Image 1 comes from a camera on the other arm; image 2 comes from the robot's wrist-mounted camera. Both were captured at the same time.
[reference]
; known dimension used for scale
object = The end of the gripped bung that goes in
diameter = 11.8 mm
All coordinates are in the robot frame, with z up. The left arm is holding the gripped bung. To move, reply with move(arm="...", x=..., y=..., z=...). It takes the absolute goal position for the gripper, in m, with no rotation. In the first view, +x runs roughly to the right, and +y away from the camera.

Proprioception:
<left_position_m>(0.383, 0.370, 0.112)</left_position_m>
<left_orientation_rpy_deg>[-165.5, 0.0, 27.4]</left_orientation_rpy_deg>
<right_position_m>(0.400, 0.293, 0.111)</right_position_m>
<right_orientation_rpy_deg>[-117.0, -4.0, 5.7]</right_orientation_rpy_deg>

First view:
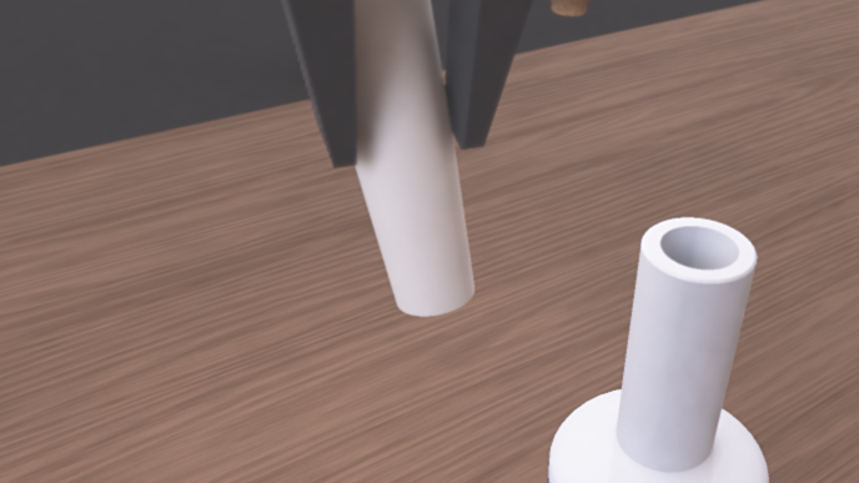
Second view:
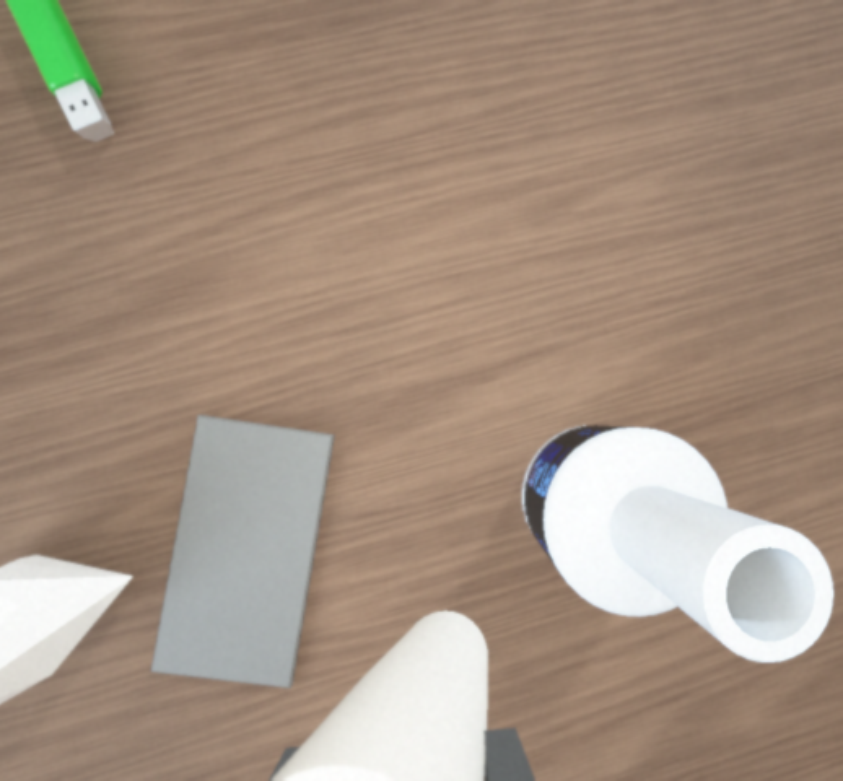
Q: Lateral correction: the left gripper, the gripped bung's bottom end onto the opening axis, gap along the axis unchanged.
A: move(arm="left", x=0.420, y=0.393, z=0.112)
